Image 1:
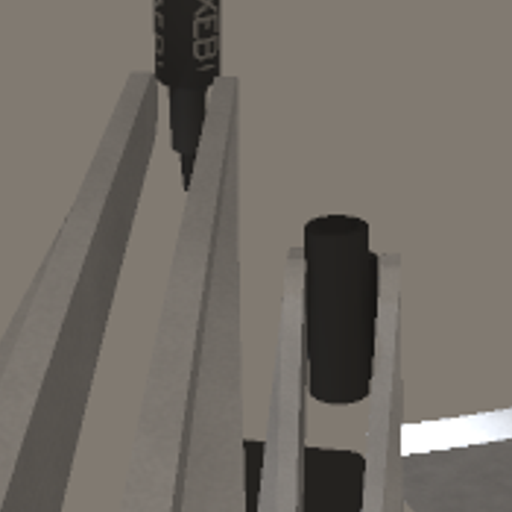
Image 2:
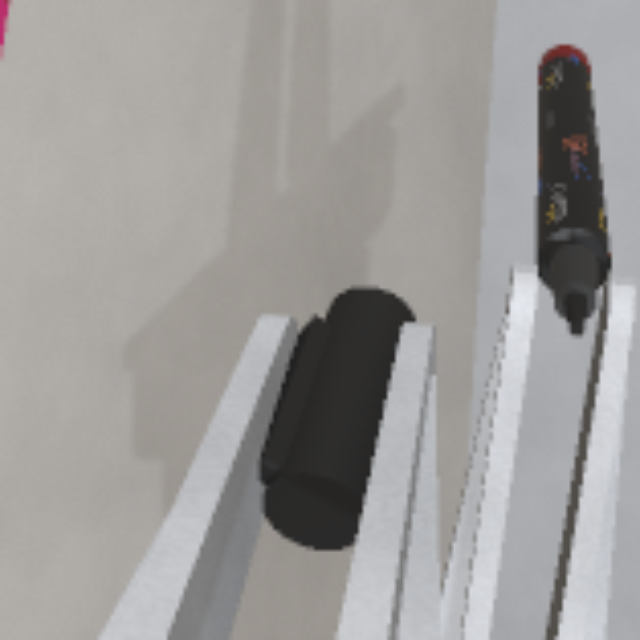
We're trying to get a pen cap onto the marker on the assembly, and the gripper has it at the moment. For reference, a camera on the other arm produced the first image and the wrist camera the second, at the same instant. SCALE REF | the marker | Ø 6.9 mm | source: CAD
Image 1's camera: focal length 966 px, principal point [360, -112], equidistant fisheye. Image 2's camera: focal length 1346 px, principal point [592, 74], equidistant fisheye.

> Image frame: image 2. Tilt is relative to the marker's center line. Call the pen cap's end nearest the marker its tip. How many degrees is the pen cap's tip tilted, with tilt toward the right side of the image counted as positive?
3°

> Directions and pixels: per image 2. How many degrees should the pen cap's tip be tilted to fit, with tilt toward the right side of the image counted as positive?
-3°

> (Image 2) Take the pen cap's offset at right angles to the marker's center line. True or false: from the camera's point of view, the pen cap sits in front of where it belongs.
True

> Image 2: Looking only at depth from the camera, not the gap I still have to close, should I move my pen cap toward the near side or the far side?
Toward the far side.

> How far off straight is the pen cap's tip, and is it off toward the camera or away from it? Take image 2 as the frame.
11°, toward the camera
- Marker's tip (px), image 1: [189, 189]
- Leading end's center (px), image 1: [336, 225]
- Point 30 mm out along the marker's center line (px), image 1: [193, 319]
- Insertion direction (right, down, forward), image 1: [0.05, -0.98, -0.19]
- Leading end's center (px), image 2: [372, 322]
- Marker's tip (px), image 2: [577, 330]
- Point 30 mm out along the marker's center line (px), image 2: [582, 445]
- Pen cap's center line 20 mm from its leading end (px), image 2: [342, 422]
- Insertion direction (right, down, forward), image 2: [-0.03, -0.27, 0.96]
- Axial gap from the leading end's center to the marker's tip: 6.6 mm
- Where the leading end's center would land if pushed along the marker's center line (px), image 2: [378, 301]
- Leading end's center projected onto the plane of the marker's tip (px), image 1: [337, 194]
